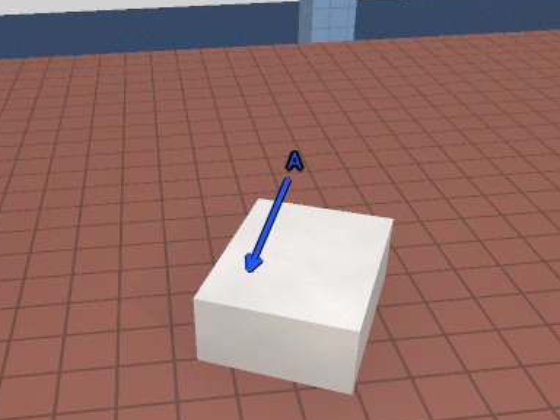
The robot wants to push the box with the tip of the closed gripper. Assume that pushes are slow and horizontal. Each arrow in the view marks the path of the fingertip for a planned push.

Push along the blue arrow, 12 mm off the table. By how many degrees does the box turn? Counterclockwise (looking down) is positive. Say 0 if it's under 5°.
22
